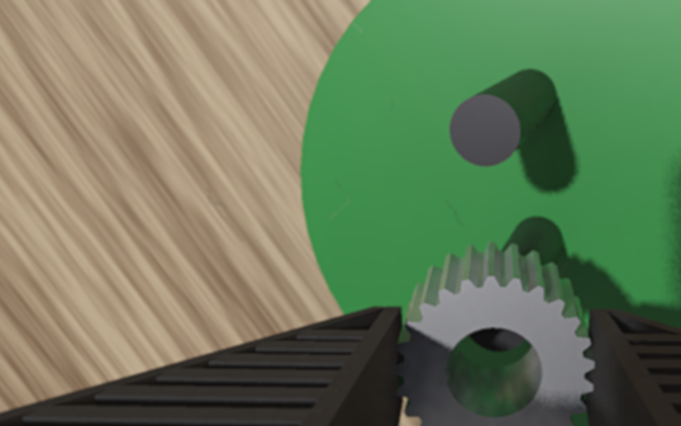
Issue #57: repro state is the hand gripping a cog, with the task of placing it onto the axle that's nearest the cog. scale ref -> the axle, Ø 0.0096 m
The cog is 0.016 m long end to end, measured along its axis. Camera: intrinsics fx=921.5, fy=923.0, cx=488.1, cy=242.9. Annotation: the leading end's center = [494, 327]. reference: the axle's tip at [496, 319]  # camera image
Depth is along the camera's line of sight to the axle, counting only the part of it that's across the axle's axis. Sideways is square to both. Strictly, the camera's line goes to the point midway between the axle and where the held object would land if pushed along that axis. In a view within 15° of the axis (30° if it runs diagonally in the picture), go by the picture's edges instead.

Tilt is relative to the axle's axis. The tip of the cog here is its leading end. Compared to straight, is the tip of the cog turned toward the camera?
No

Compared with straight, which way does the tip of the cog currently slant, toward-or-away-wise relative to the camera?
Away from the camera

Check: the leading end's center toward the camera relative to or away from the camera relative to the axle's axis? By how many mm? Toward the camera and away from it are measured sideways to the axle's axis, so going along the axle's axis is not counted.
0.3 mm away

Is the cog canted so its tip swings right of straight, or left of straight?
Left

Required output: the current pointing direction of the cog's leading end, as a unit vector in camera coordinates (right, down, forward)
[0.01, -0.26, 0.97]

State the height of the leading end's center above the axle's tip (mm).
2.3

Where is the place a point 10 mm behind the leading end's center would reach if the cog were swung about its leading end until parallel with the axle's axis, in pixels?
[480, 355]

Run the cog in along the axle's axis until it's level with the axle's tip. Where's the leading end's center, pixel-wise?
[497, 322]
